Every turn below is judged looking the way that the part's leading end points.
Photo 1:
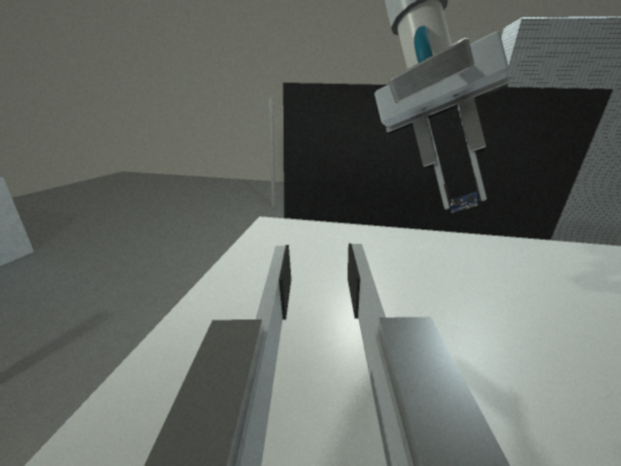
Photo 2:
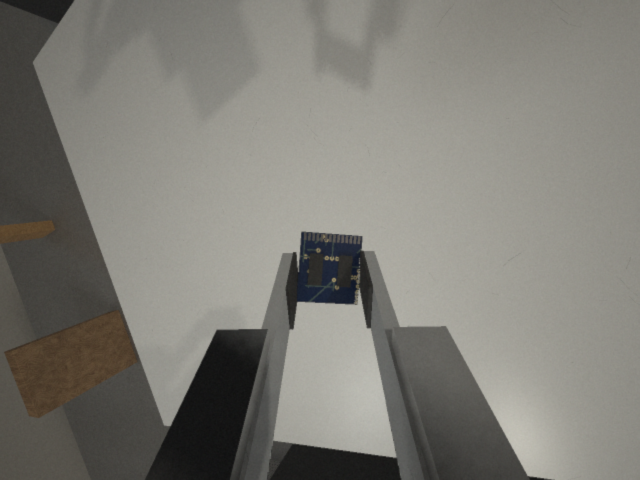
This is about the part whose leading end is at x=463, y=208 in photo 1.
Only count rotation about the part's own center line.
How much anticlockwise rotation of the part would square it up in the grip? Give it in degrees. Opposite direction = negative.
+7
